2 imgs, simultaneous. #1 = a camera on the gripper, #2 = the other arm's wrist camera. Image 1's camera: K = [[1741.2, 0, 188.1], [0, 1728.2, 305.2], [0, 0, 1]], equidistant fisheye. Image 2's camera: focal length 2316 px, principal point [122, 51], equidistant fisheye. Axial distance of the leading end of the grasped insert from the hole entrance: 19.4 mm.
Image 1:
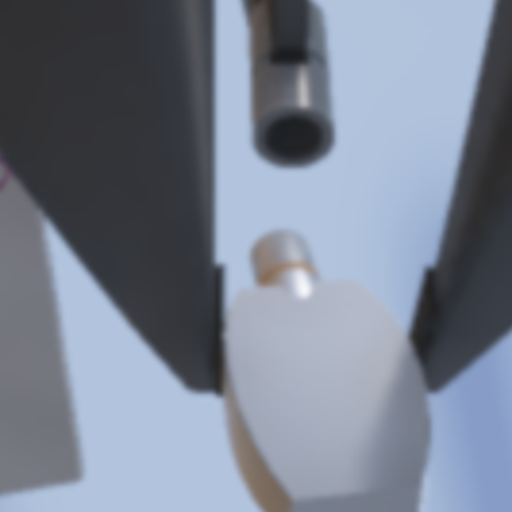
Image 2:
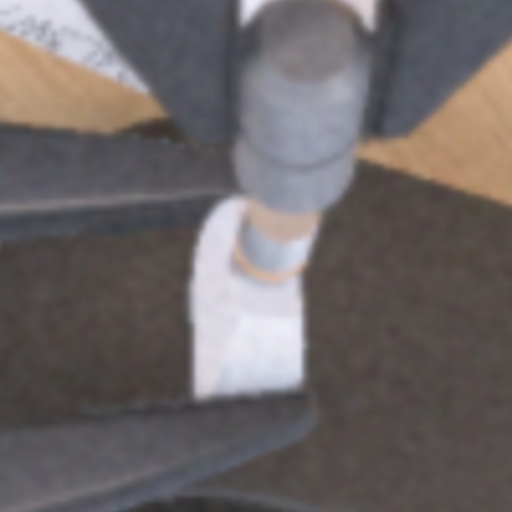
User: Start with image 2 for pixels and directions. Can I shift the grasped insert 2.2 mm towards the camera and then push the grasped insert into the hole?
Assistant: No. Swing the grasped insert's back end 6 degrees right and 10 degrees away from the camera, pivoting on its tip. Then make that move, and push it straight in.
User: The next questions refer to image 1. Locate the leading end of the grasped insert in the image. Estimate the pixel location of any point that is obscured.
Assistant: [279, 252]
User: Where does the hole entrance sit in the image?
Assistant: [293, 138]
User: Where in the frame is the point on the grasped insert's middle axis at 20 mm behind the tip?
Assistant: [314, 371]
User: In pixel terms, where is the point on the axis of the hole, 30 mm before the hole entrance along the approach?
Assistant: [303, 322]
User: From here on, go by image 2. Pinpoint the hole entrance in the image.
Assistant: [294, 158]
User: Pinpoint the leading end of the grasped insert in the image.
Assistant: [283, 211]
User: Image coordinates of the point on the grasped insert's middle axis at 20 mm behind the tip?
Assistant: [251, 306]
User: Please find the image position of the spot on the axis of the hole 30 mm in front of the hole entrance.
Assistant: [280, 270]
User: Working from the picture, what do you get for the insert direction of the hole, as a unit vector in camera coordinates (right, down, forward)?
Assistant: [-0.03, -0.40, -0.92]
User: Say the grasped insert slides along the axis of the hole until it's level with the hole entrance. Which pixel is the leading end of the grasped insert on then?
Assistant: [292, 132]
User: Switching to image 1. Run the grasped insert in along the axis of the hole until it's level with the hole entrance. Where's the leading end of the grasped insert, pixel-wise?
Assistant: [274, 137]
